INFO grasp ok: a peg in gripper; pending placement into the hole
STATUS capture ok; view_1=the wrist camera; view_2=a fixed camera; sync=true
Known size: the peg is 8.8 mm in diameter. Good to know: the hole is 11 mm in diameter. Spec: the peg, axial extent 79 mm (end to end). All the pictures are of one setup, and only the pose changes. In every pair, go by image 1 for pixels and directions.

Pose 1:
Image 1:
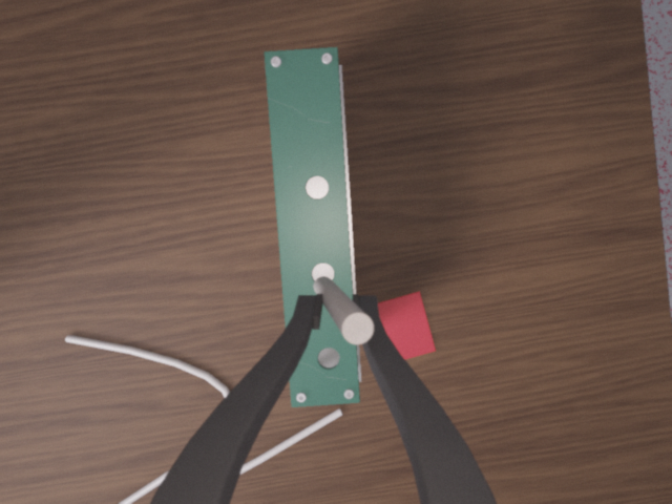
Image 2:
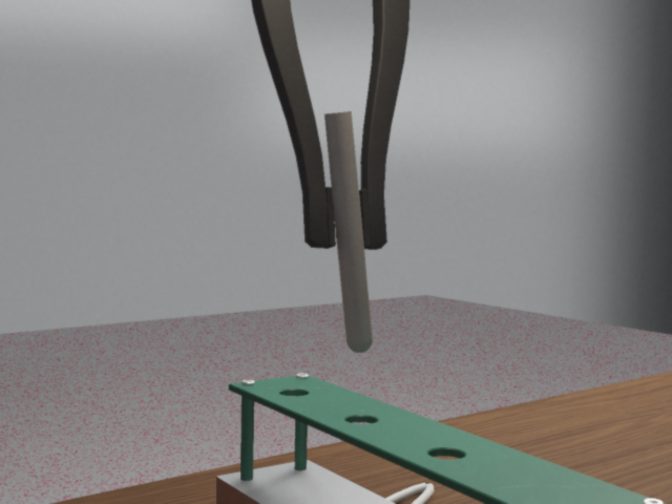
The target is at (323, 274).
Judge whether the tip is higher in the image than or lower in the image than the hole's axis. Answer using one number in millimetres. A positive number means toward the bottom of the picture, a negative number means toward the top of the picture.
1.6
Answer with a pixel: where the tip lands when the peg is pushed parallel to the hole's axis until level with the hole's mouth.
(322, 277)
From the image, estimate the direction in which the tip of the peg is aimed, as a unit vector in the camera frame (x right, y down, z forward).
[-0.15, -0.08, 0.98]
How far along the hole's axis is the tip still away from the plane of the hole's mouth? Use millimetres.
22.2 mm

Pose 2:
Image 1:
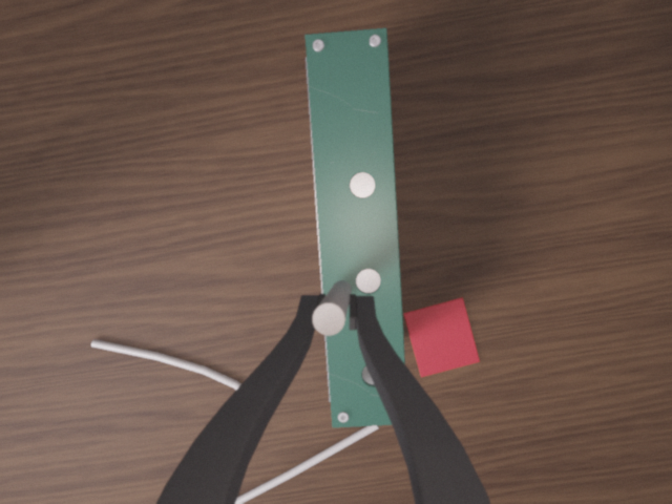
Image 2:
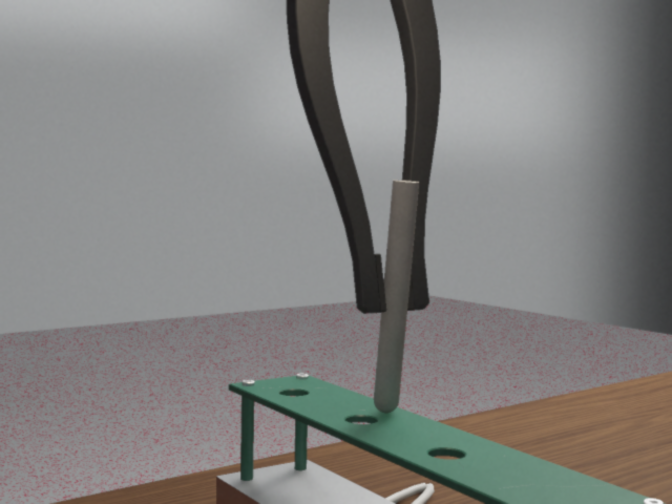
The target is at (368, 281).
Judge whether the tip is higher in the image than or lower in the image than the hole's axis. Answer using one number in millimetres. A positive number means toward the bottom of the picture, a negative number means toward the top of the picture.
3.5
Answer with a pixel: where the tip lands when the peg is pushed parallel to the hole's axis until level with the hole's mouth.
(342, 289)
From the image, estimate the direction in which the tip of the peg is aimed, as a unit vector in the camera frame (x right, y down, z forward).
[0.06, -0.02, 1.00]
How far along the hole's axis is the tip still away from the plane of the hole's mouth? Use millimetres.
0.2 mm

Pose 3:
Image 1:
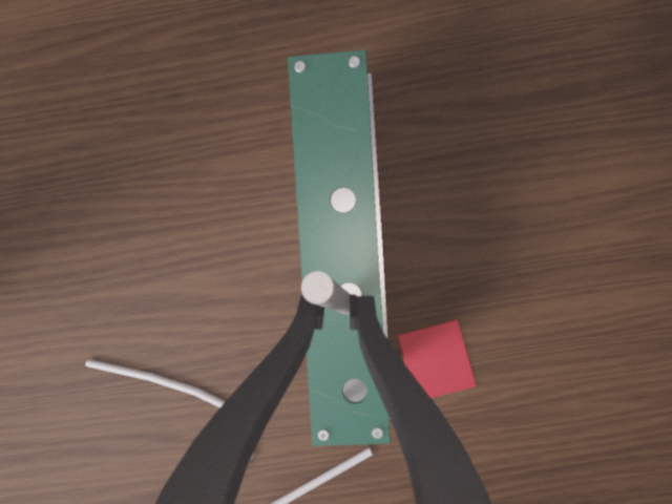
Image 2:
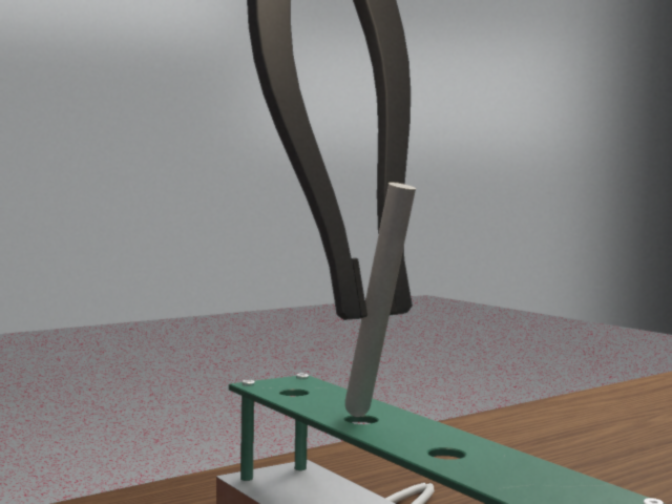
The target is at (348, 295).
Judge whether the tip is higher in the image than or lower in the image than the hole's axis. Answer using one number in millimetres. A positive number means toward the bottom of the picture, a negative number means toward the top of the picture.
4.1
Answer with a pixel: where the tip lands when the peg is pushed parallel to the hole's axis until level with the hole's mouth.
(348, 304)
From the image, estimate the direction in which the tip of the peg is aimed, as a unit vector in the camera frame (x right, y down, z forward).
[0.14, 0.18, 0.97]
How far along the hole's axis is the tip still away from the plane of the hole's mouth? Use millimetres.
0.3 mm

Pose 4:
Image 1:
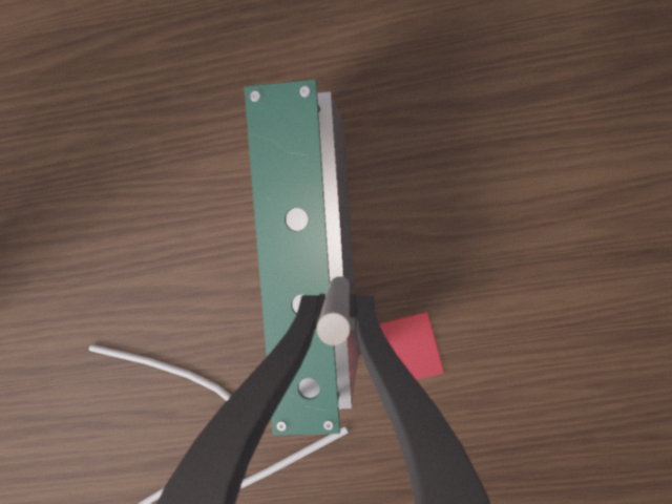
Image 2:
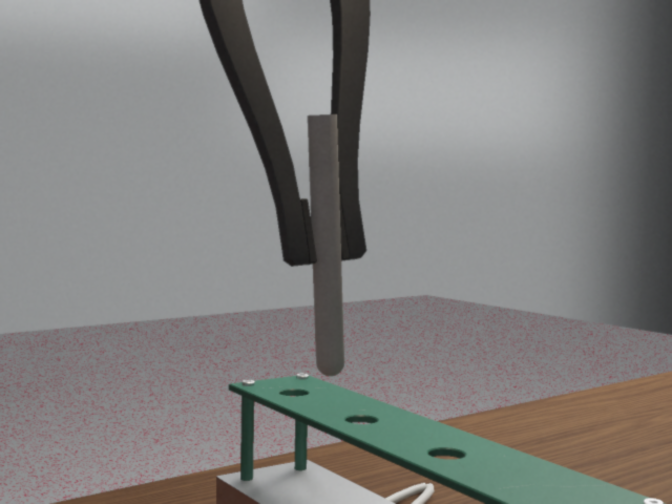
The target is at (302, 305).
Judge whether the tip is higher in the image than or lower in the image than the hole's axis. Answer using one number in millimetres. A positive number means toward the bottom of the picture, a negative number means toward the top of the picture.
-14.3
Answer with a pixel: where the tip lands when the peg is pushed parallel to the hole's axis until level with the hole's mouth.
(343, 277)
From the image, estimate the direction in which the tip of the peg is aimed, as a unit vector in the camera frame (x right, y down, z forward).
[0.03, -0.08, 1.00]
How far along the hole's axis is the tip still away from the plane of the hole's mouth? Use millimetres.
19.4 mm

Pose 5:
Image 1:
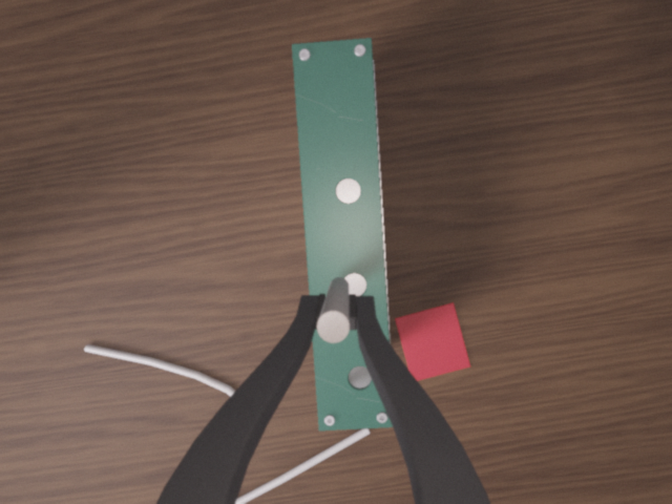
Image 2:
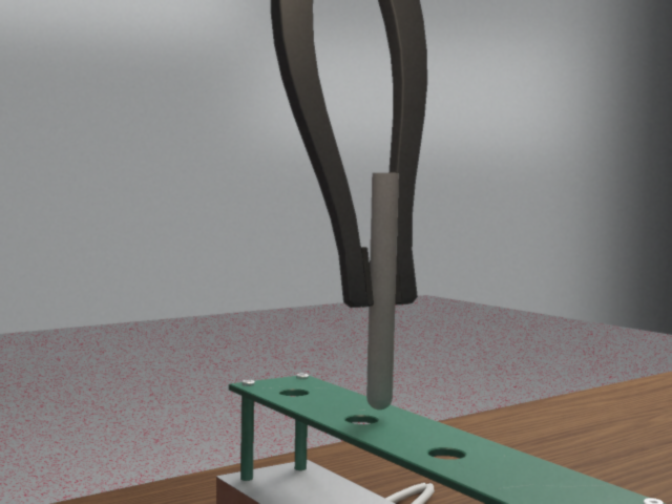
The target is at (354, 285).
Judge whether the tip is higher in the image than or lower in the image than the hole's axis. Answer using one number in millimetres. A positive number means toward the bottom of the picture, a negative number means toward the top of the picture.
-0.5
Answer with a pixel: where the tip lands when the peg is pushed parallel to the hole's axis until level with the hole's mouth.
(339, 284)
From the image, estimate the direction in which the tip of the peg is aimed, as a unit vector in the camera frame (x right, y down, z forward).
[0.03, -0.07, 1.00]
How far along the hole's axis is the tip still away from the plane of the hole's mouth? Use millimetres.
2.7 mm

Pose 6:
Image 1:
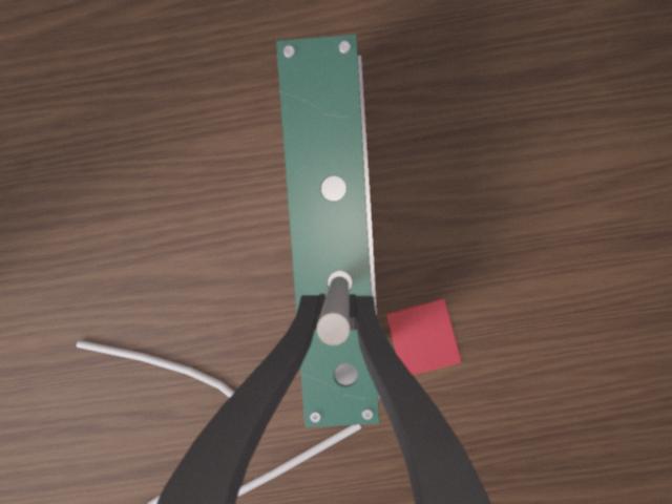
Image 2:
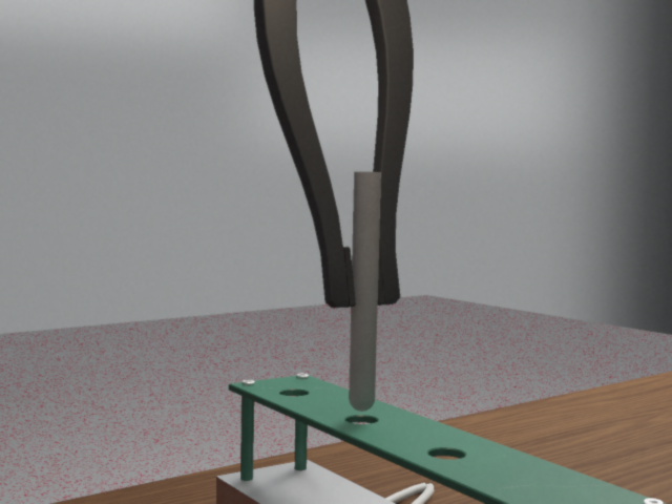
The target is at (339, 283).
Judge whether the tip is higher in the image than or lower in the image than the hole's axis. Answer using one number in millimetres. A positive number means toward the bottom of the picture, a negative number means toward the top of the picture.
0.0
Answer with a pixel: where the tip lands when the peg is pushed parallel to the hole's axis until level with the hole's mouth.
(339, 283)
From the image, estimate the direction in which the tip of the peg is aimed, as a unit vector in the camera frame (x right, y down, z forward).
[0.03, -0.08, 1.00]
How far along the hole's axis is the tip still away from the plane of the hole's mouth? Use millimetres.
2.9 mm
